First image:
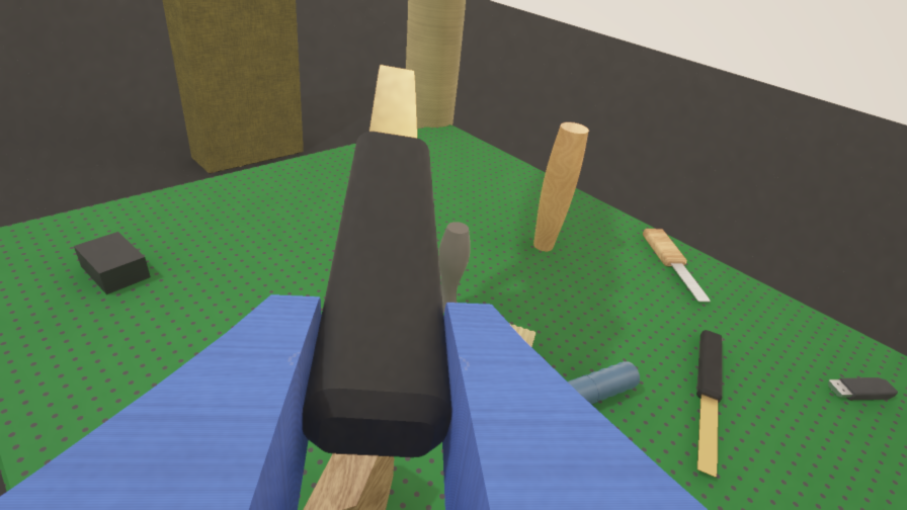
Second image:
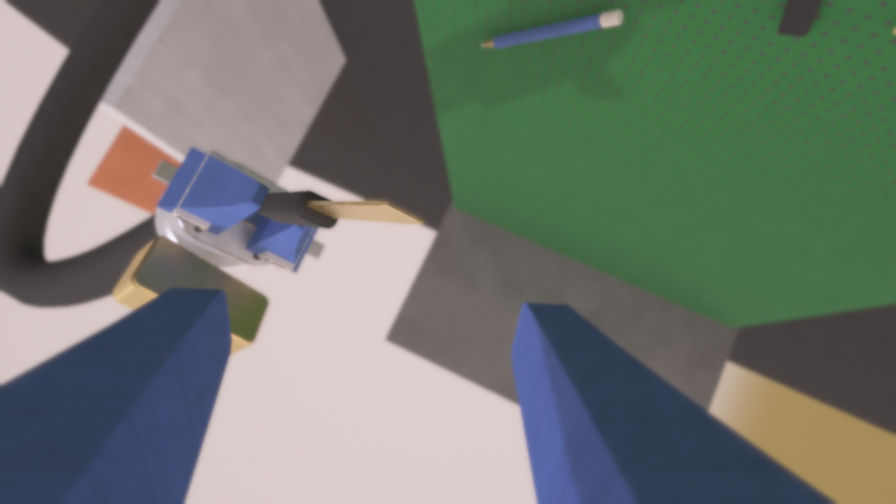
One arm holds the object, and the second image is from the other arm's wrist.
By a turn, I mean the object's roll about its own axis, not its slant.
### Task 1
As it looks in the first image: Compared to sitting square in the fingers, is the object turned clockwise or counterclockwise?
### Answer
clockwise
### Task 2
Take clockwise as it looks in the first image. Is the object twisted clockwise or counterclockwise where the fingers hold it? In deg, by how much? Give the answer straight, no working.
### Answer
4° clockwise
